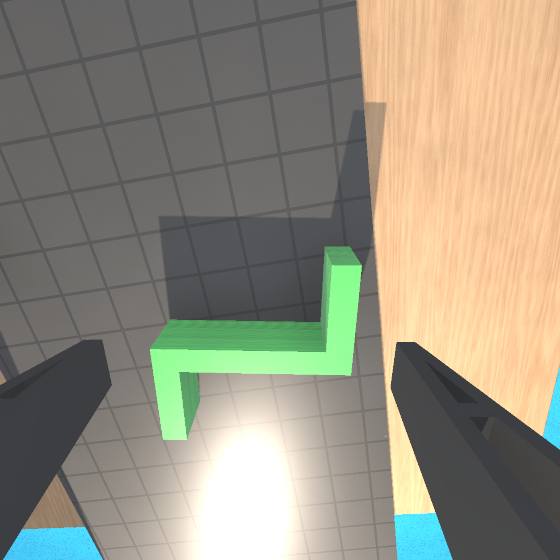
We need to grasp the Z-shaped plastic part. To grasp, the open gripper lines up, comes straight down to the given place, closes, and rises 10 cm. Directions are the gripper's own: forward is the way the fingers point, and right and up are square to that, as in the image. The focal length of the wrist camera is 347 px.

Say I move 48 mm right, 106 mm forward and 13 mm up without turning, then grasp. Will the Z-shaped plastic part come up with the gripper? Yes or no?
No
